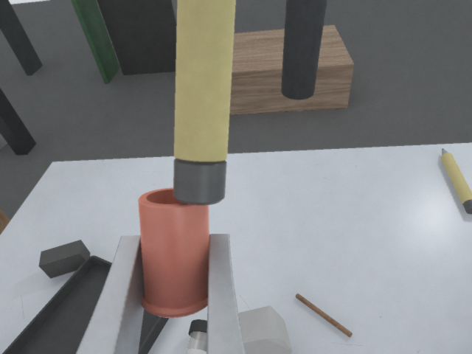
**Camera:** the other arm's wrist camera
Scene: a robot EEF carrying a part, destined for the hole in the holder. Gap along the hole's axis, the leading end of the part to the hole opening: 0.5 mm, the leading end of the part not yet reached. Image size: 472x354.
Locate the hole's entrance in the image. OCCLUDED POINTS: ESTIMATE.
[173, 195]

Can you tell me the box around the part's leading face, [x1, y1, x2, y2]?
[176, 193, 220, 205]

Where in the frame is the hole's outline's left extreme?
[146, 197]

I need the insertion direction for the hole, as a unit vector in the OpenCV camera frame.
[0.00, 0.97, 0.23]

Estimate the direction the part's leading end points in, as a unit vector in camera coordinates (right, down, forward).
[-0.06, 0.98, 0.20]

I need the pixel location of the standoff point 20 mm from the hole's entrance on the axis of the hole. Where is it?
[170, 125]

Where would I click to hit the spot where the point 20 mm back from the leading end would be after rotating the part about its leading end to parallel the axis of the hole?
[197, 124]

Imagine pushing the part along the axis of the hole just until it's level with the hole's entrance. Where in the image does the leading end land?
[199, 200]

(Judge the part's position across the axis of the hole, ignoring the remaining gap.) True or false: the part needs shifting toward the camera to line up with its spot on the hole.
False

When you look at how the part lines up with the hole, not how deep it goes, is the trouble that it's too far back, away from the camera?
No

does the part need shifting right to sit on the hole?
no

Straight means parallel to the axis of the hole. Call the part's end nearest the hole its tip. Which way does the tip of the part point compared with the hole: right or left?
Left

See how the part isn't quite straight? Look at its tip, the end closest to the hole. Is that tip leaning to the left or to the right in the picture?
Left

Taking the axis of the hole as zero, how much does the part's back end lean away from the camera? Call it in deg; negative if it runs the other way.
1
